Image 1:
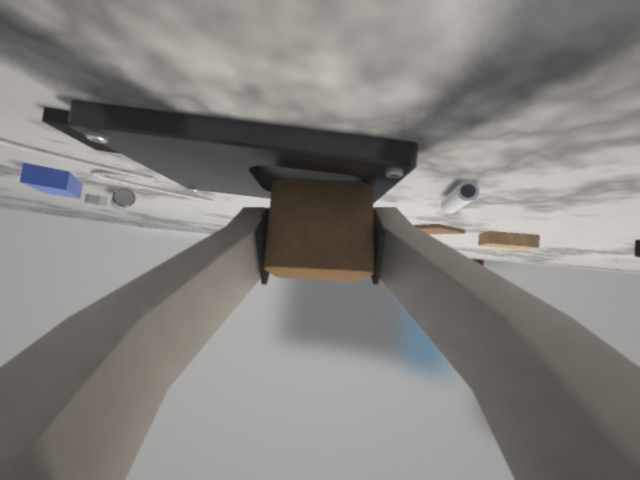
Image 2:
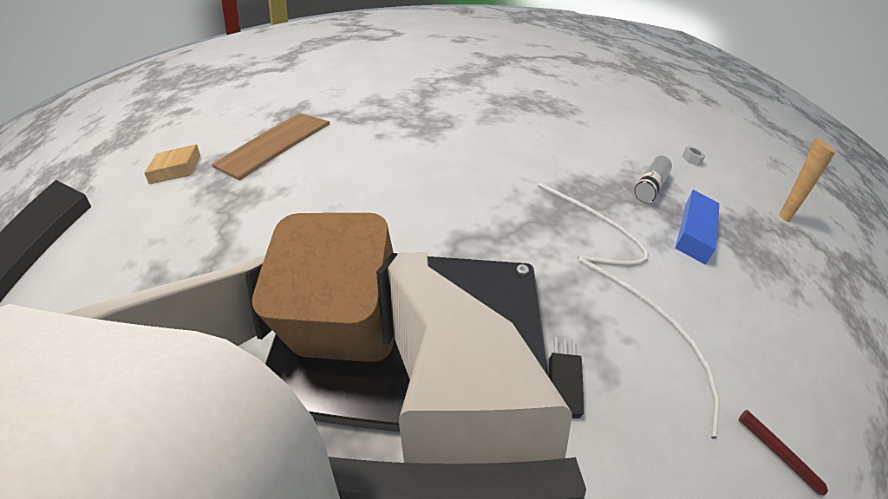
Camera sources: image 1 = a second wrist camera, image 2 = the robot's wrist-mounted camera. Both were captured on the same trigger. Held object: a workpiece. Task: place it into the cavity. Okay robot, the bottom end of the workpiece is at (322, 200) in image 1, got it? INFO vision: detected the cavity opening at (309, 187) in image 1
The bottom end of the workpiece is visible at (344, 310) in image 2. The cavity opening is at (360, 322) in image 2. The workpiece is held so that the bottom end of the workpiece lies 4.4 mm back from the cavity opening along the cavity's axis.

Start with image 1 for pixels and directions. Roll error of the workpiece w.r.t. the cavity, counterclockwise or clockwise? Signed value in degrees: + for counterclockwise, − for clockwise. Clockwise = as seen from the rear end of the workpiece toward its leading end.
1
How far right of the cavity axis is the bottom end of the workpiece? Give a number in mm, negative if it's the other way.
5.7
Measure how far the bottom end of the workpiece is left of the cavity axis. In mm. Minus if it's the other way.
-5.7
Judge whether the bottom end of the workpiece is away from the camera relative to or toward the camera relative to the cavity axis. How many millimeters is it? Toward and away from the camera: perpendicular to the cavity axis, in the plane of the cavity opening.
1.8 mm away
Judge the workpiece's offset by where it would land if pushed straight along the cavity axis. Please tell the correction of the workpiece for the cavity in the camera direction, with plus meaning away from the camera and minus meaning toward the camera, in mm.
-1.8 mm
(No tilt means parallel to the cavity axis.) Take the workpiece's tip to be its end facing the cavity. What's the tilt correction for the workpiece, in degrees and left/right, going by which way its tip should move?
3° right
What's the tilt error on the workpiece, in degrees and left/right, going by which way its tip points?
3° left
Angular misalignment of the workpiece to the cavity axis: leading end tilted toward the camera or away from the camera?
away
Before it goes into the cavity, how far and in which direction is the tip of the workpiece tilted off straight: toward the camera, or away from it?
11° away from the camera
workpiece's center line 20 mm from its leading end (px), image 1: (319, 246)
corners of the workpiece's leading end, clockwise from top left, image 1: (268, 176), (377, 182), (360, 216), (282, 212)
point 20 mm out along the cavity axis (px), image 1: (303, 235)
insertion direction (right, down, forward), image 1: [0.11, -0.99, 0.06]
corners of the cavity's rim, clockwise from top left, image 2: (318, 273), (425, 282), (414, 383), (287, 367)
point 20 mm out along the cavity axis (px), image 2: (353, 287)
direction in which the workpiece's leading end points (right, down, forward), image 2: [0.02, 0.58, 0.82]
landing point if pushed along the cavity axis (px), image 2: (346, 317)
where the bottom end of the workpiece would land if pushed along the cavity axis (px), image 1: (323, 189)
